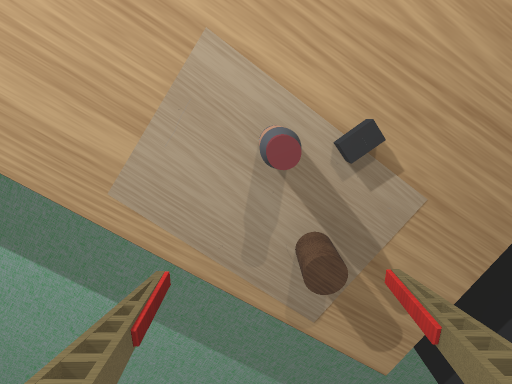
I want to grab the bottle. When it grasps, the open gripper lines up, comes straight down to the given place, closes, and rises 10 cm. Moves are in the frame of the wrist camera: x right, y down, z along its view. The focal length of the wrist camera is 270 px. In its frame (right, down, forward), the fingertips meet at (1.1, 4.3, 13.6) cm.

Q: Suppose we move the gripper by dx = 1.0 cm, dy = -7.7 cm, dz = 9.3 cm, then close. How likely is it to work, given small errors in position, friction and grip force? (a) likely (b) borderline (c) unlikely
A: a

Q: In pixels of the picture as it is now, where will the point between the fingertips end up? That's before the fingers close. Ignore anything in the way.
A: (280, 151)

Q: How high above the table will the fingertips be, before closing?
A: 9.2 cm
